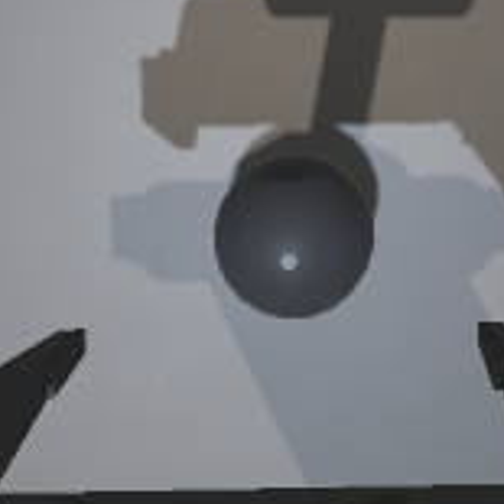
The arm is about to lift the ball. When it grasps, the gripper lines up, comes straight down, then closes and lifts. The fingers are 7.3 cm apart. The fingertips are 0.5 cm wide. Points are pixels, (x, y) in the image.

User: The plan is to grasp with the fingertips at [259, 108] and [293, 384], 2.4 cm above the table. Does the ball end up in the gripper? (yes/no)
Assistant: yes
